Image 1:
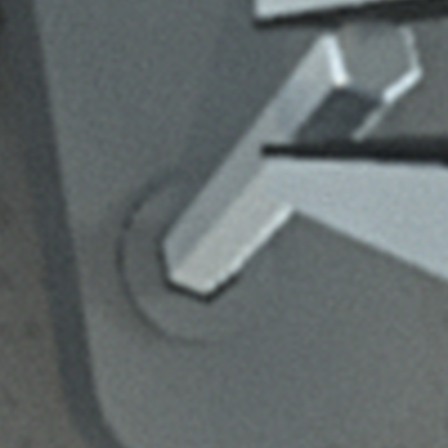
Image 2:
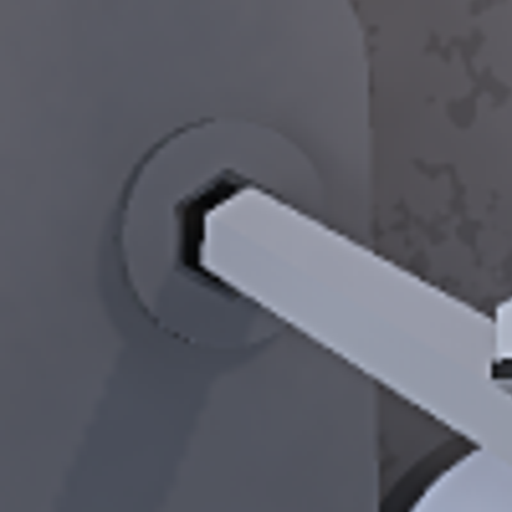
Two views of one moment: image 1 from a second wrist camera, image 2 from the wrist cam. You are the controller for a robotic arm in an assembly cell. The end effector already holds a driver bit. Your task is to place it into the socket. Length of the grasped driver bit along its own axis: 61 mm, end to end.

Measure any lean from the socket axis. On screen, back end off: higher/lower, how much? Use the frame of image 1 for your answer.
Higher, 13°
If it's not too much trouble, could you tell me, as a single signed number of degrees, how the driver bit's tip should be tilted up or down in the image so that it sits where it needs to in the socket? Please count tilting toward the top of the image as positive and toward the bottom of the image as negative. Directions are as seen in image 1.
+13°
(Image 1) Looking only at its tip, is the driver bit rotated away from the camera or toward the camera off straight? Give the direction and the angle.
Away from the camera, 2°
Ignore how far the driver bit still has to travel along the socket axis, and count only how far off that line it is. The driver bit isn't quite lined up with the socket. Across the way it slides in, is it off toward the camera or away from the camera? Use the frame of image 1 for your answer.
toward
